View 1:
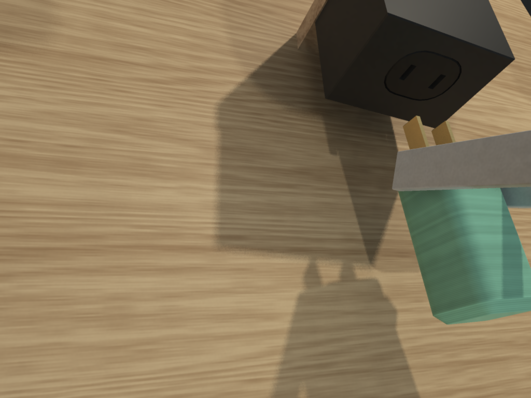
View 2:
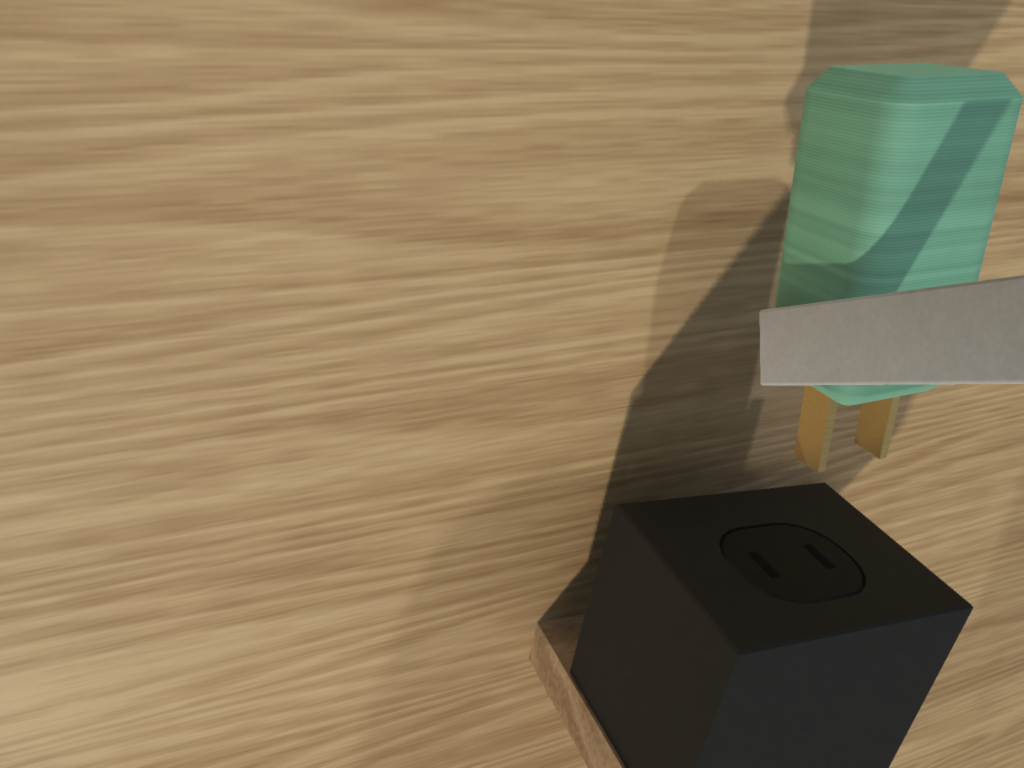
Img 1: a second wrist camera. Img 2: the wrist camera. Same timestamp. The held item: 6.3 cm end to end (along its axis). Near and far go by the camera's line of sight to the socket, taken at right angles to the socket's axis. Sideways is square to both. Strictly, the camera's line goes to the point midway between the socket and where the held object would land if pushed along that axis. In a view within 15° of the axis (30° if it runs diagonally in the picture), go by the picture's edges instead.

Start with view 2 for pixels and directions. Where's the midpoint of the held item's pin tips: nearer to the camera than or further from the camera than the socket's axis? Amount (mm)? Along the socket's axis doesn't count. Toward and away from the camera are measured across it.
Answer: 3.2 mm further

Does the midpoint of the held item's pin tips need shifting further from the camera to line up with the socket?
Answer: no

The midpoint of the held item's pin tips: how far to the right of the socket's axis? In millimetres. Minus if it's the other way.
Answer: 1.0

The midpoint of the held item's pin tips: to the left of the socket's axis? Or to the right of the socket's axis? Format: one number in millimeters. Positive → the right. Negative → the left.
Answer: 1.0

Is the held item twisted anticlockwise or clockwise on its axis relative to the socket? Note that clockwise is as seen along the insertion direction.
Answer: clockwise

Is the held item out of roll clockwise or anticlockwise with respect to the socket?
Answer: clockwise

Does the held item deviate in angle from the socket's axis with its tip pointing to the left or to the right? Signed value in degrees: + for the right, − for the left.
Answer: 9

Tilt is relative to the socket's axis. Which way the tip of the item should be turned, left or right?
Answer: It should be turned to the left.
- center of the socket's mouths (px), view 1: (422, 77)
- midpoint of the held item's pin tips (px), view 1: (425, 123)
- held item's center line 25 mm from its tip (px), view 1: (448, 192)
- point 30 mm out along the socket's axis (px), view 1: (442, 145)
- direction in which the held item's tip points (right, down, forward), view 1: [-0.14, -0.91, 0.39]
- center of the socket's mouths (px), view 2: (792, 560)
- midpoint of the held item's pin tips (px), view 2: (839, 458)
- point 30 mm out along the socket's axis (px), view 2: (849, 415)
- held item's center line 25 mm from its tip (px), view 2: (866, 321)
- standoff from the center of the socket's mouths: 20.7 mm
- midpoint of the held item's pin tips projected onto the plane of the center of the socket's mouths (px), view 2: (801, 554)
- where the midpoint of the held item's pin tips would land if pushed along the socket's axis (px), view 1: (412, 77)

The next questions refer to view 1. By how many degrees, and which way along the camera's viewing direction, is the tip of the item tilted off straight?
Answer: 9° toward the camera

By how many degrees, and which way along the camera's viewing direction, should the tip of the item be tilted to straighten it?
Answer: 9° away from the camera
